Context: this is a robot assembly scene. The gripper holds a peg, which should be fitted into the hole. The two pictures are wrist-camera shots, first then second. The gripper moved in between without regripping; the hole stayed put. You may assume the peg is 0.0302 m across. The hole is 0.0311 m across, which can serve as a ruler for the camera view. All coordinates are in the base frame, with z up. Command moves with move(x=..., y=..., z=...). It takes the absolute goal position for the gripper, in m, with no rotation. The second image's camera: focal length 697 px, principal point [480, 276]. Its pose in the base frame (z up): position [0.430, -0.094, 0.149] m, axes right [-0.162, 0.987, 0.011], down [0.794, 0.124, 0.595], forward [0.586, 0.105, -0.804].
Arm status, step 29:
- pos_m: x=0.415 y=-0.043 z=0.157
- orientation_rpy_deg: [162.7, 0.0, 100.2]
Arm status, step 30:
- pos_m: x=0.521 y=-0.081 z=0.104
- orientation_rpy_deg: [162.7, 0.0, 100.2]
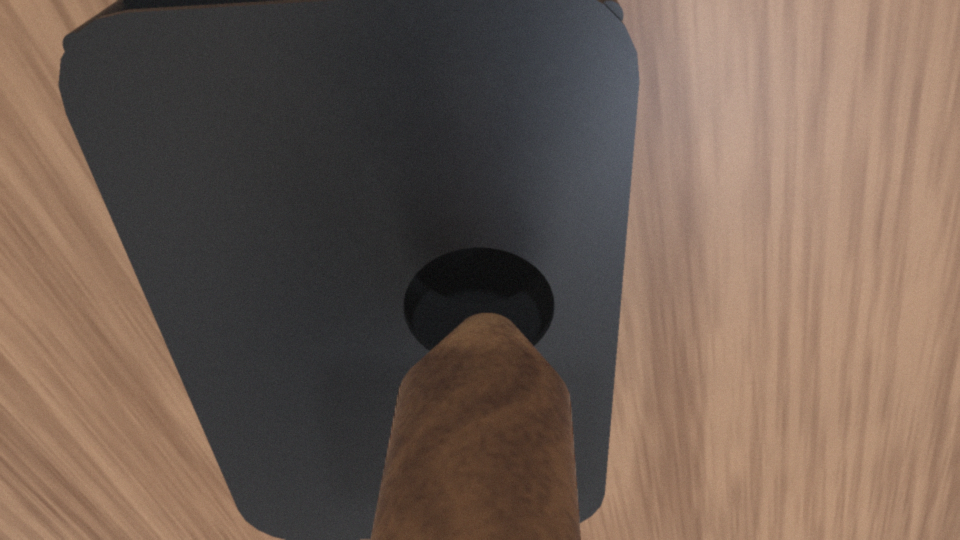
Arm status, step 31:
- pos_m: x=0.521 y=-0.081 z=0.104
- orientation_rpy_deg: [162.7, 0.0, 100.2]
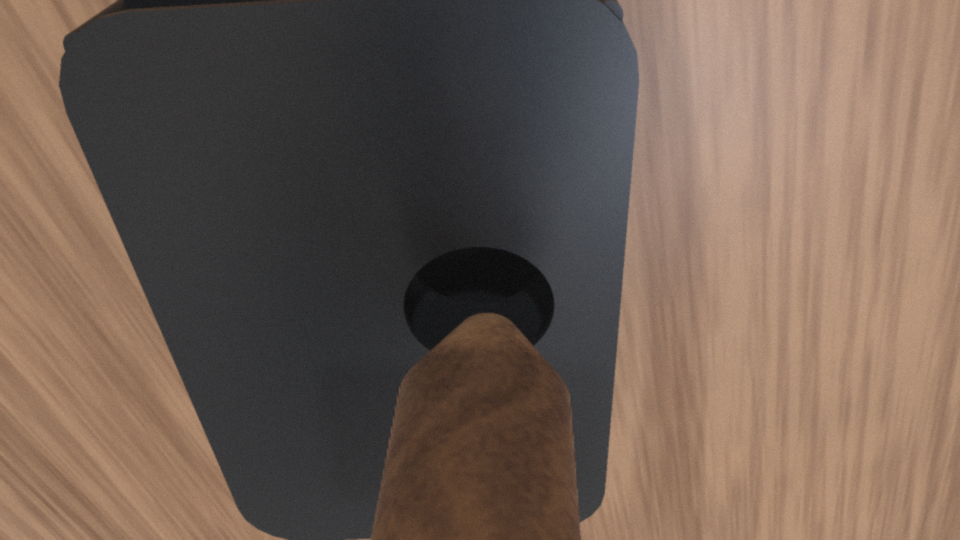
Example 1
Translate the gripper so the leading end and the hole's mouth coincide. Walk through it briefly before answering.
Now at x=0.521 y=-0.081 z=0.104
Move by x=0.001 y=-0.001 z=-0.009
x: 0.521 + 0.001 = 0.522
y: -0.081 - 0.001 = -0.082
z: 0.104 - 0.009 = 0.095
=> move(x=0.522, y=-0.082, z=0.095)
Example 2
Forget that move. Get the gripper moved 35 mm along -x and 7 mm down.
move(x=0.486, y=-0.081, z=0.097)
